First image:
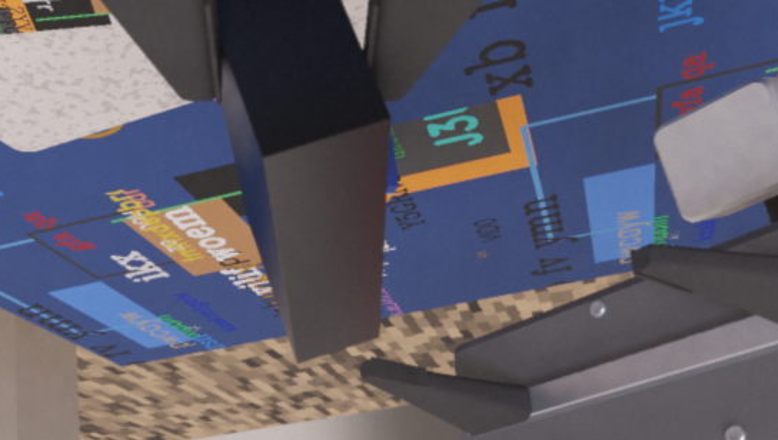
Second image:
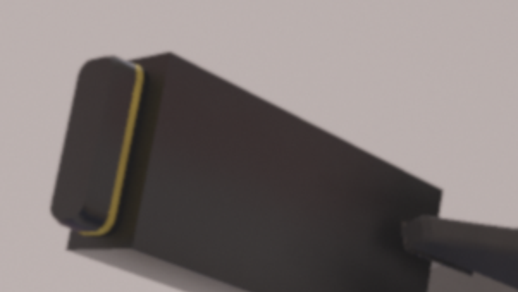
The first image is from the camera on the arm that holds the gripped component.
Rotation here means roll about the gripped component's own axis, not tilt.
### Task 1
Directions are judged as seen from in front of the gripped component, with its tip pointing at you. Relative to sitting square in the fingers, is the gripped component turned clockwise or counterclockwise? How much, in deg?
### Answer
Clockwise, 18 deg

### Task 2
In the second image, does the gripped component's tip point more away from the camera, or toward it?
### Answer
Toward

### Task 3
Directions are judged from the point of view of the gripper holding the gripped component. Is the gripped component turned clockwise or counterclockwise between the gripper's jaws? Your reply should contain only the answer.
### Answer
Counterclockwise
